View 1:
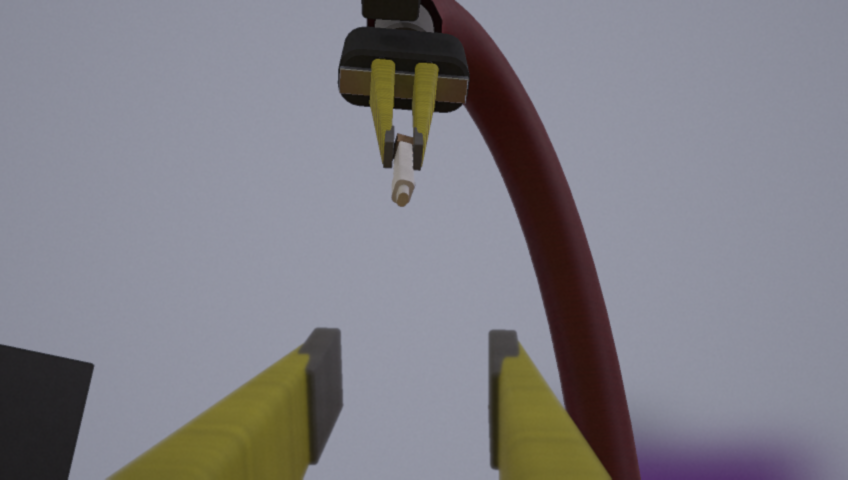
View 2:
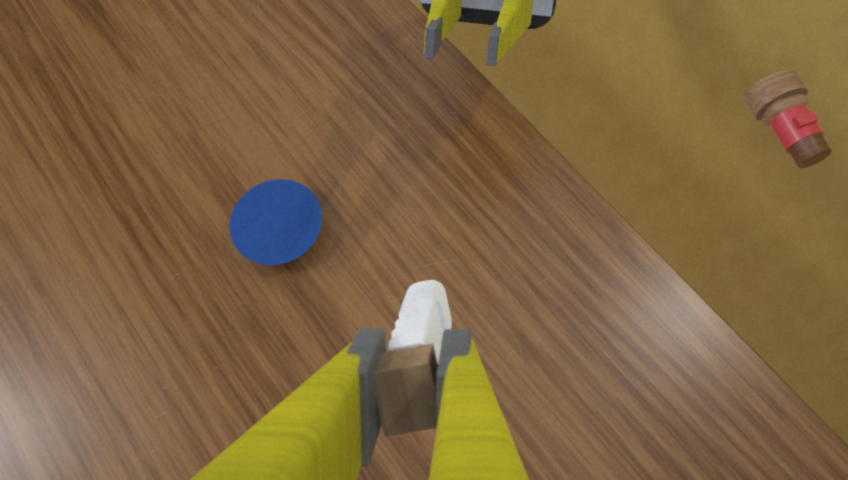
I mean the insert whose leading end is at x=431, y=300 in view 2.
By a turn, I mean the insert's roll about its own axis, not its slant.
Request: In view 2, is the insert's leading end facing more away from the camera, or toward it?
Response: away
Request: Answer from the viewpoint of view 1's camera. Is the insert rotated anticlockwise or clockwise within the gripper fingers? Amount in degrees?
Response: 11° clockwise
